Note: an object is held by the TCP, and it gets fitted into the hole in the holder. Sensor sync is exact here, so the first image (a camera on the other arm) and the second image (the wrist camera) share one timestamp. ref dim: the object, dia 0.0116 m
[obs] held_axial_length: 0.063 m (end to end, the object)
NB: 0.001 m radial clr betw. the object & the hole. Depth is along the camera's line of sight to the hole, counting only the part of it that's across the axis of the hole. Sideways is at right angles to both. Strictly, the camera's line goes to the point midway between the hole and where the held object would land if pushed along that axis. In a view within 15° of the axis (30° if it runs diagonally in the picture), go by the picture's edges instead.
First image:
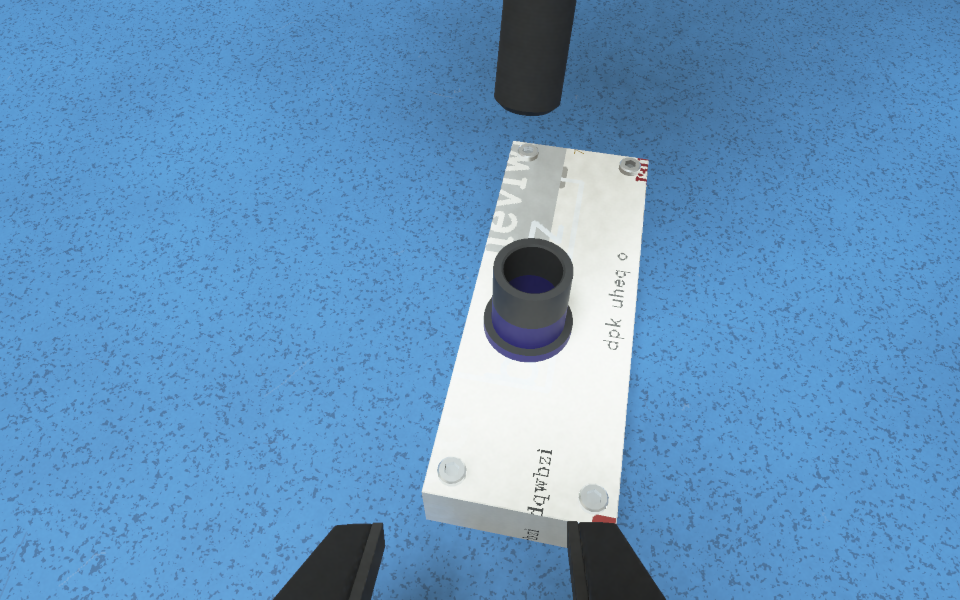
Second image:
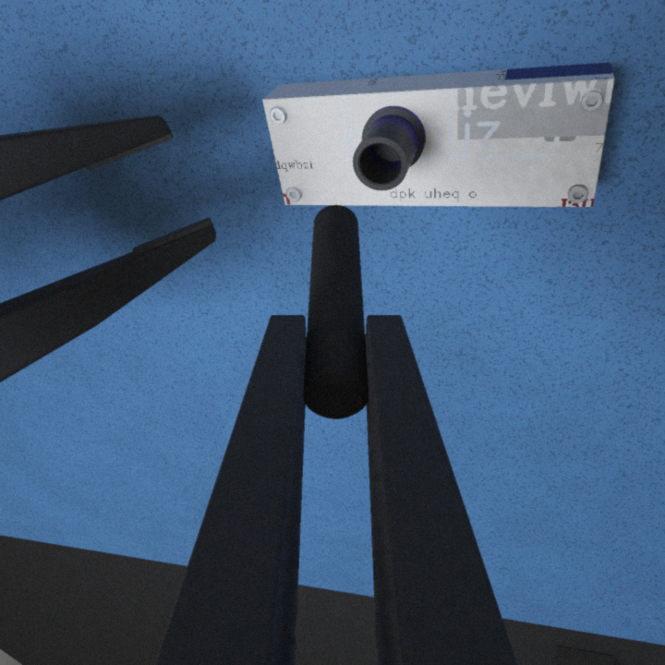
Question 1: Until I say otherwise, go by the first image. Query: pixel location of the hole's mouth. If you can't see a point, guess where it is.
x=533, y=268
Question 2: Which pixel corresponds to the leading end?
x=526, y=105
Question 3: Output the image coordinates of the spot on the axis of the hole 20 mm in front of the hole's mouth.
x=539, y=206
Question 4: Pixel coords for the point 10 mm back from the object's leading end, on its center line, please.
x=533, y=47
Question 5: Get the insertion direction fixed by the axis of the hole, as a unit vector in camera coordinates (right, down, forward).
[0.00, 0.59, 0.81]
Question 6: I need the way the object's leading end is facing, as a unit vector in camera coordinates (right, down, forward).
[-0.08, 0.79, 0.61]
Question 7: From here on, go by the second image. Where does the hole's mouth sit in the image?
x=379, y=164
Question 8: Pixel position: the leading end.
x=335, y=222
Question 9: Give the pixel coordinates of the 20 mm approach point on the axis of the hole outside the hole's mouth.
x=364, y=193
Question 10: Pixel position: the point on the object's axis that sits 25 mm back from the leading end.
x=335, y=277
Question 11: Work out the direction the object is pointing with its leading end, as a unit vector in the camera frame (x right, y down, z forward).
[0.00, -0.65, 0.76]
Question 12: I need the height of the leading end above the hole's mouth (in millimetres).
45.3
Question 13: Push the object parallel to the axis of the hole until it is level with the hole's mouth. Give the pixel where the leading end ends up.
x=376, y=152
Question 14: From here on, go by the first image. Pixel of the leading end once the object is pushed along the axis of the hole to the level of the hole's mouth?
x=515, y=268
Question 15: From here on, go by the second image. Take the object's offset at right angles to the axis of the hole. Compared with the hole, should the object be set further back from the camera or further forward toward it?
Further back
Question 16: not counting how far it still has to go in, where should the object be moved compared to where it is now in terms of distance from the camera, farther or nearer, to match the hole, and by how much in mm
farther, 3.0 mm
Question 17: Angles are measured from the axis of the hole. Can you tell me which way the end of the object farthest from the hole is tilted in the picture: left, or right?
Right
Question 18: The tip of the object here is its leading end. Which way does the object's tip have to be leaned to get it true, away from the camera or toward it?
Toward
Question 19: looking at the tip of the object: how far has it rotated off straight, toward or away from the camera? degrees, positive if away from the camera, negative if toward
+8.1°
